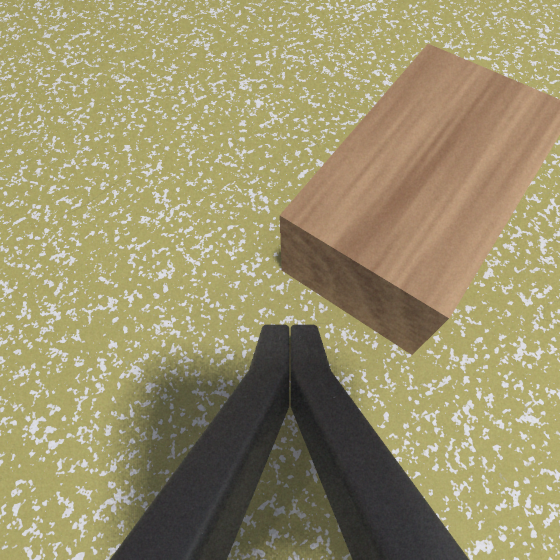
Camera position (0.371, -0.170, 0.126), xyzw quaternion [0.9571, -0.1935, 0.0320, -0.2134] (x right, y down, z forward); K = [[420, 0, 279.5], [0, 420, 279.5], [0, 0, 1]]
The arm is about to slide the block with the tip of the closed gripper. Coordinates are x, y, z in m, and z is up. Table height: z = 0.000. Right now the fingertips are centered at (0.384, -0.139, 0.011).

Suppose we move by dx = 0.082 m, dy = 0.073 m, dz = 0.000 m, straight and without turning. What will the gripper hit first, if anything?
The block

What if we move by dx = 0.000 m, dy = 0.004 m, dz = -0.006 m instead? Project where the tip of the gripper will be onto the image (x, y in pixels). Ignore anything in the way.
(284, 338)
